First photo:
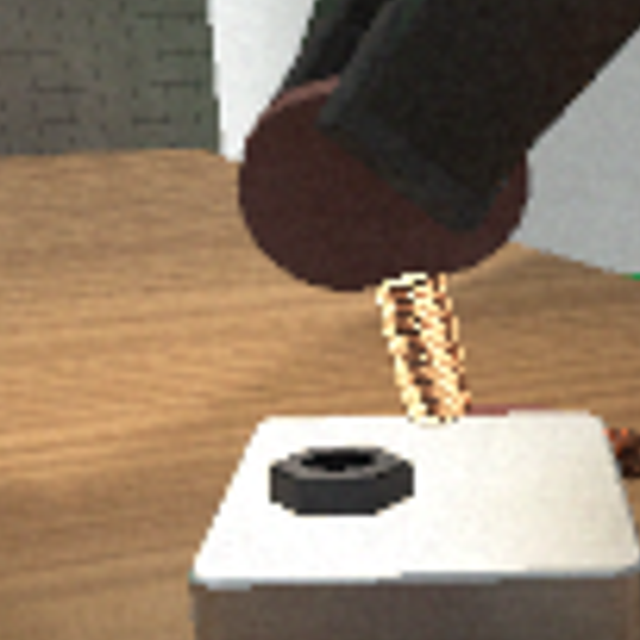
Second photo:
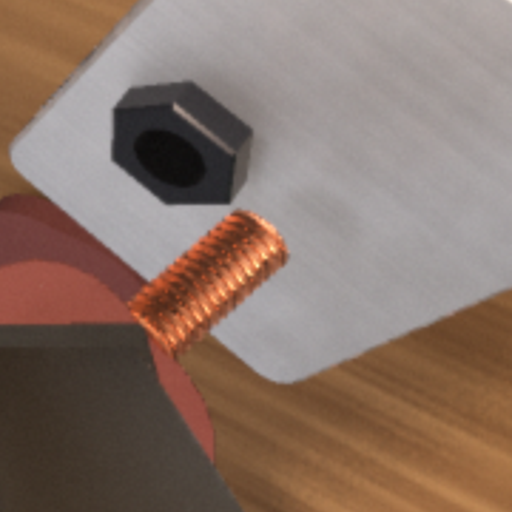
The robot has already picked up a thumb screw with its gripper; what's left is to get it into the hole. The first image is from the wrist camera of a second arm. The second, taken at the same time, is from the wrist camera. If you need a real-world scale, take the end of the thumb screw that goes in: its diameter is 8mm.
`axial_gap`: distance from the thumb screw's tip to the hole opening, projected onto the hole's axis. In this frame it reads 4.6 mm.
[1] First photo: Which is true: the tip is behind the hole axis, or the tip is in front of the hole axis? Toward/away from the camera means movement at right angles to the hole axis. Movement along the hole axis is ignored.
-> Behind

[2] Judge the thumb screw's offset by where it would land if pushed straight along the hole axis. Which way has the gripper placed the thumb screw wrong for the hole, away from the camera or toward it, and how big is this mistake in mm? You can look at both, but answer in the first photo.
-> Away from the camera, 4.3 mm.

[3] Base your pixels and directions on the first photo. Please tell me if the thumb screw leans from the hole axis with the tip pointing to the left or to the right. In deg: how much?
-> Right, 10 deg

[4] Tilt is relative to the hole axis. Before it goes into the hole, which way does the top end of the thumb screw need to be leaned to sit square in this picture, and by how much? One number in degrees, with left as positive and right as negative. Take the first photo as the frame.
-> -10°

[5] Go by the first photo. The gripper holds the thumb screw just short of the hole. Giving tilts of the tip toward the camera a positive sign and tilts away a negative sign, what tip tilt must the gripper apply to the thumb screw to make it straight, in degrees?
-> +14°

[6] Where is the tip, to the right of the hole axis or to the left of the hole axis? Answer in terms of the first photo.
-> Right
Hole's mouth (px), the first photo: [339, 461]
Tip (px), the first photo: [440, 411]
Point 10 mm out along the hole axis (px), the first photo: [333, 377]
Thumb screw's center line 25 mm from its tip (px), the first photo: [392, 213]
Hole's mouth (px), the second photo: [169, 158]
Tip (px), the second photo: [259, 236]
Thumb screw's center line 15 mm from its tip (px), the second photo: [163, 320]
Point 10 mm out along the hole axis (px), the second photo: [128, 213]
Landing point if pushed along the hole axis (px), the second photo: [277, 209]
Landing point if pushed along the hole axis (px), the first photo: [441, 448]

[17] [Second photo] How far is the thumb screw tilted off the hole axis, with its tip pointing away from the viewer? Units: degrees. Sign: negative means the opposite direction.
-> -12

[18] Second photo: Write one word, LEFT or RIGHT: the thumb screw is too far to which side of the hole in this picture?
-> RIGHT

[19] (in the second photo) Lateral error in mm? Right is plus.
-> 12.7 mm
